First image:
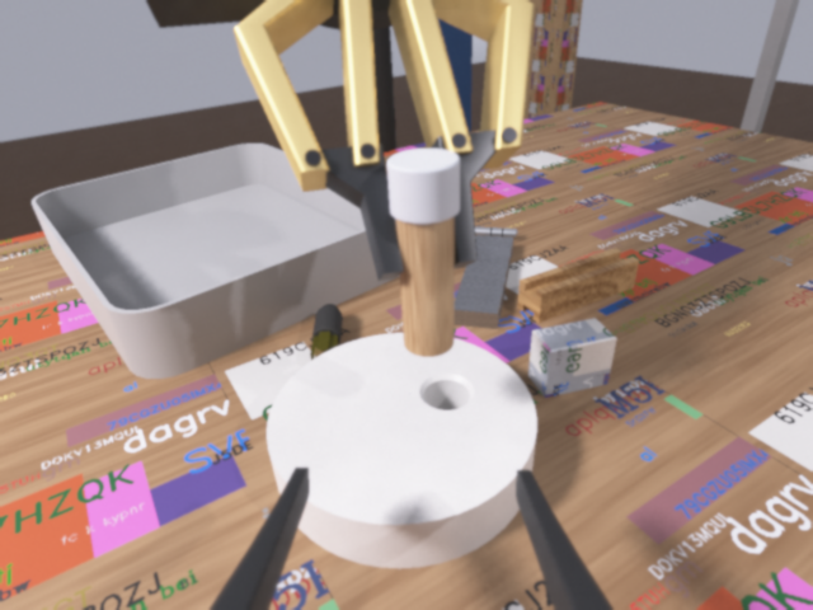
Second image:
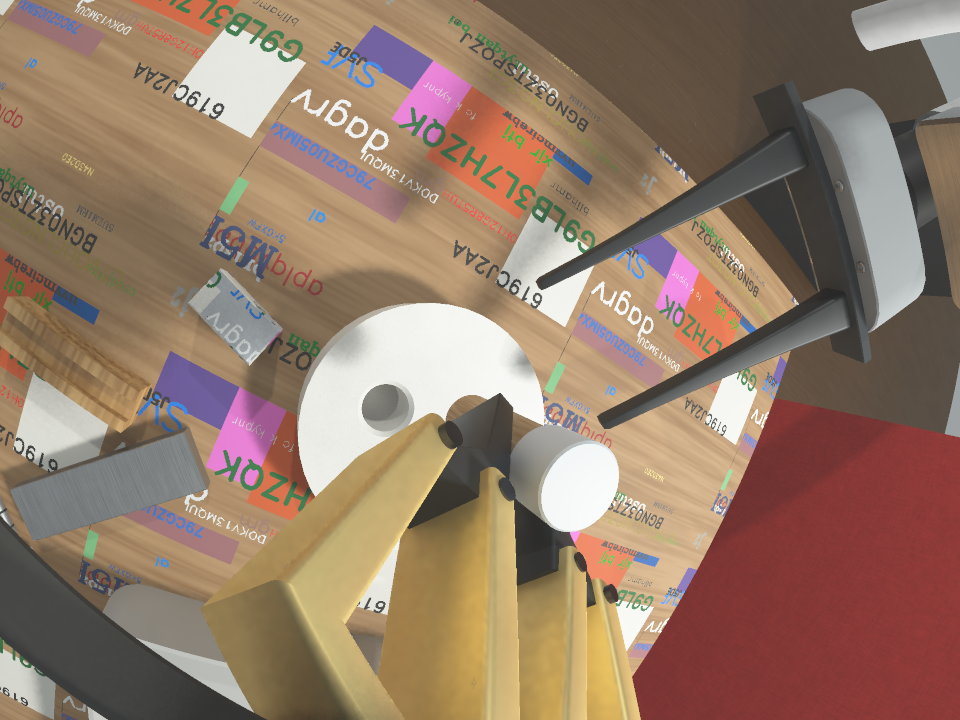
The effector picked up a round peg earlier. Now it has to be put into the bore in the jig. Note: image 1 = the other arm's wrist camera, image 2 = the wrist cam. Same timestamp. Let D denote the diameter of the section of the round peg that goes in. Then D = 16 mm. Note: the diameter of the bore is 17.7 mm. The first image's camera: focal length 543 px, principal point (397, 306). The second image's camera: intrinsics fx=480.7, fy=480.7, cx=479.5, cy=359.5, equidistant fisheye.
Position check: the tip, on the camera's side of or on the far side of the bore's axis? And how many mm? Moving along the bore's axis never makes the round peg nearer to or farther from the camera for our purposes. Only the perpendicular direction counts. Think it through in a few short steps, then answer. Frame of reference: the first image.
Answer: The first image: tip at (428, 341), bore at (446, 391)
The second image: tip at (470, 421), bore at (386, 408)
Let g be the gap along the axis, d the offset away from the first image's camera, and s the offset to the right in the first image
s ≈ -5.9 mm
In the first image it looks 15.6 mm out along the axis: 0.75 g + 0.66 d + 0.01 s = 15.6
In the second image it looks 15.6 mm across the axis (right is positive): -0.97 d + 0.25 s = 15.6
Solving: g = 36.4 mm, d = -17.6 mm
Final answer: 17.6 mm to the camera's side
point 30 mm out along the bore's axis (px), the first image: (446, 326)
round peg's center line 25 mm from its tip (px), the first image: (426, 273)
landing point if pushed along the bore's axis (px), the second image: (435, 398)
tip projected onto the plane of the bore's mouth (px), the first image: (431, 424)
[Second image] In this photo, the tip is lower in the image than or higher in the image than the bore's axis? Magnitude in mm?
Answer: 2.4 mm higher
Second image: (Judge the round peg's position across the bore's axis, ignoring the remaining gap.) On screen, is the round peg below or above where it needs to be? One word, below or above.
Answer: above
